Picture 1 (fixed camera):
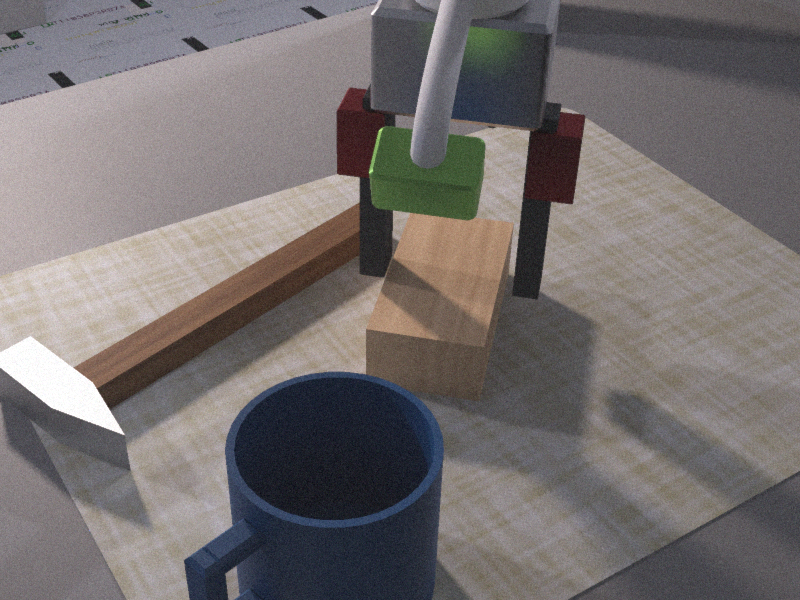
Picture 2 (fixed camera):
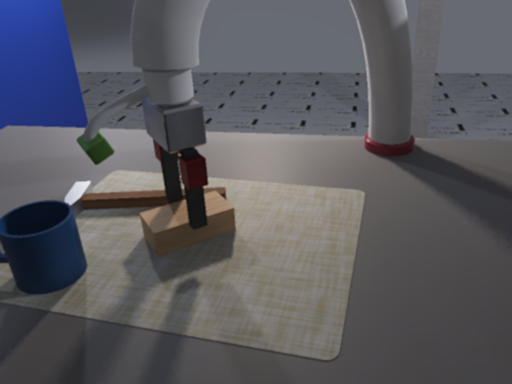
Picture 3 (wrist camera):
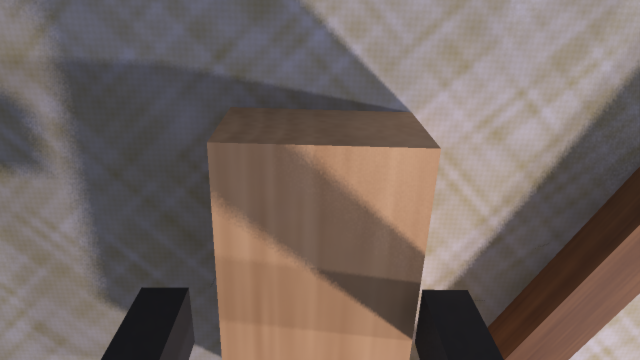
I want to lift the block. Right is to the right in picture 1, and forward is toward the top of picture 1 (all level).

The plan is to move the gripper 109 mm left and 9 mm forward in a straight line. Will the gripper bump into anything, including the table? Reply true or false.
true
